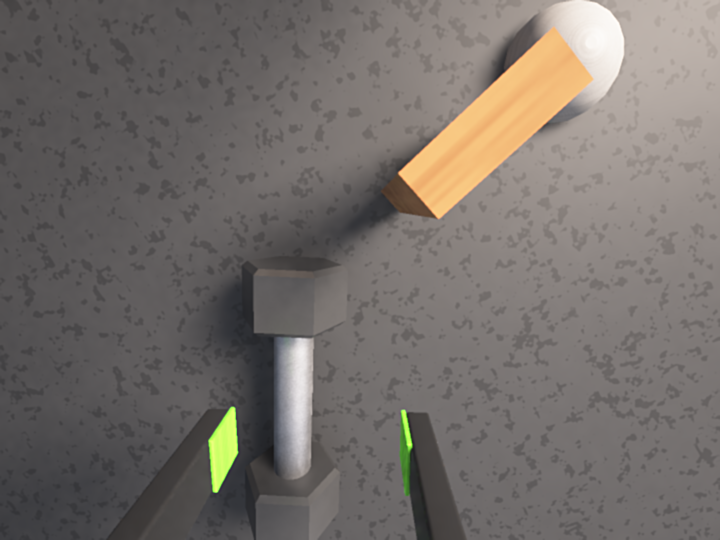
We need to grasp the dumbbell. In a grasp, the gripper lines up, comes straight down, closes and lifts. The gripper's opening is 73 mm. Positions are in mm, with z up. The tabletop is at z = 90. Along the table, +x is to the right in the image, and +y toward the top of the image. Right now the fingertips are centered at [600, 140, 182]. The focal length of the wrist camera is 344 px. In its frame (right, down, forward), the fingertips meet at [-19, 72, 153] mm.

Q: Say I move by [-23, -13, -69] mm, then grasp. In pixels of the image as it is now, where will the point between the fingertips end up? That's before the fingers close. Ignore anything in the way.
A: [296, 380]

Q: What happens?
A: It's held firmly, and lifts cleanly.
